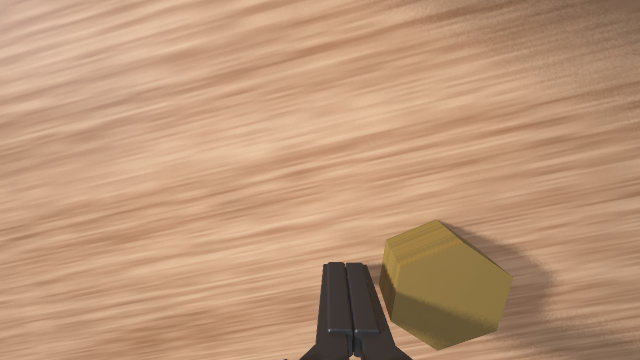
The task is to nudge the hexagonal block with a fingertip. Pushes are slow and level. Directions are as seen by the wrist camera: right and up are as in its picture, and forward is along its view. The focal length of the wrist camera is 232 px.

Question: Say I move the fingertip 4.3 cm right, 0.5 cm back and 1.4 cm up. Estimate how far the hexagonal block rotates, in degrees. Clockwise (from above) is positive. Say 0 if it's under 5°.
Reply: 36
